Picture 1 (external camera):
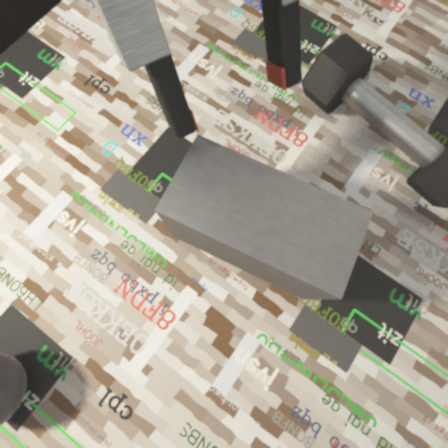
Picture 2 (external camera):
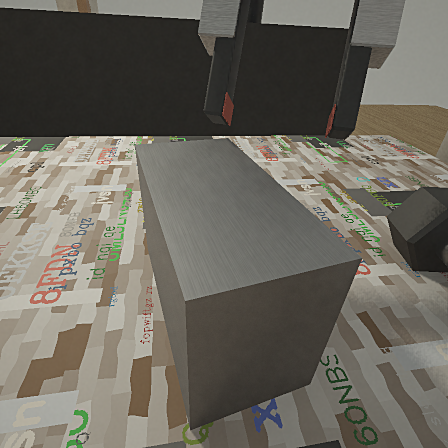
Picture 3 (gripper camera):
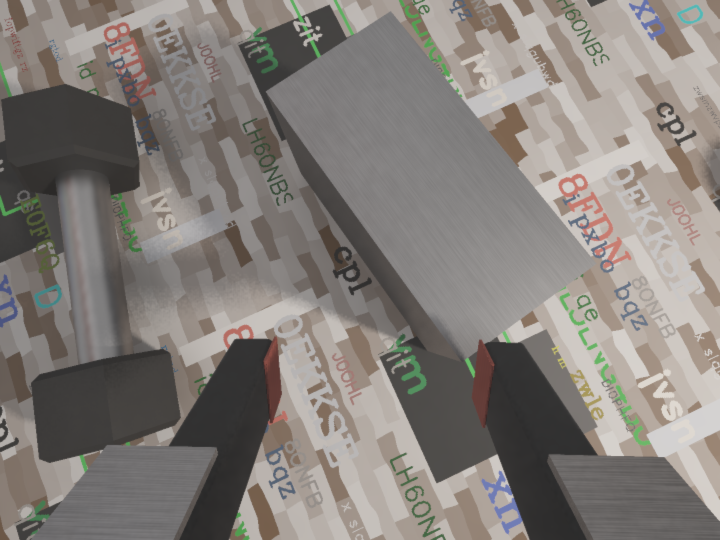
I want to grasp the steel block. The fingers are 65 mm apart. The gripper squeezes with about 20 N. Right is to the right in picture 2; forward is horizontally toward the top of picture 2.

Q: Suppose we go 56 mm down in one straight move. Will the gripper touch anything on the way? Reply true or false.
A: true
